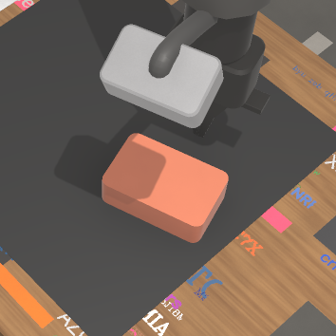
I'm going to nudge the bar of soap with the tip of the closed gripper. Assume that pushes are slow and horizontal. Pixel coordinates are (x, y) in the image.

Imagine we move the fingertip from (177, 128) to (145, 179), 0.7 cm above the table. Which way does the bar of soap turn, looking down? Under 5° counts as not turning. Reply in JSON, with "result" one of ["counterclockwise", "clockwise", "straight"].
{"result": "counterclockwise"}

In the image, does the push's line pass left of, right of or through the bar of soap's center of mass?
Left of it

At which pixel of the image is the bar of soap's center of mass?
(164, 187)
